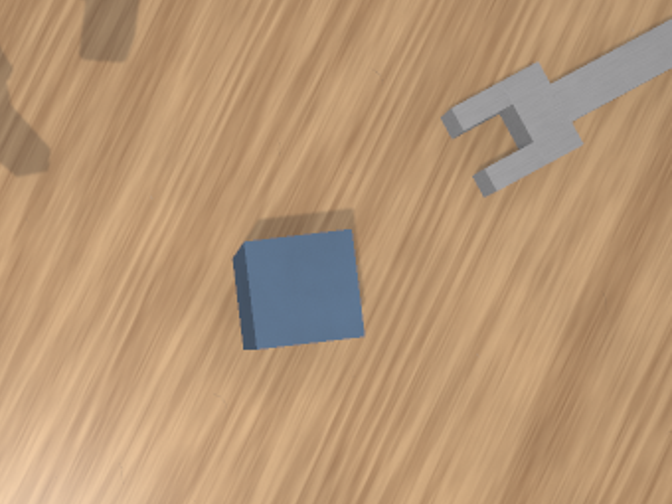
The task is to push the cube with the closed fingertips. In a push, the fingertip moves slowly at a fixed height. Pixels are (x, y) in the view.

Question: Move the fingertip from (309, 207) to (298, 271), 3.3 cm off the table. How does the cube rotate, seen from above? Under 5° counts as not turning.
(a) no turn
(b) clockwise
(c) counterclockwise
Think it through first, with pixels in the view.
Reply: In the view, it goes mostly down.
The center of mass is at (293, 294).
The push's line passes through the center of mass.
Pushing down, through the center of mass, slides it with almost no turn.
Answer: a
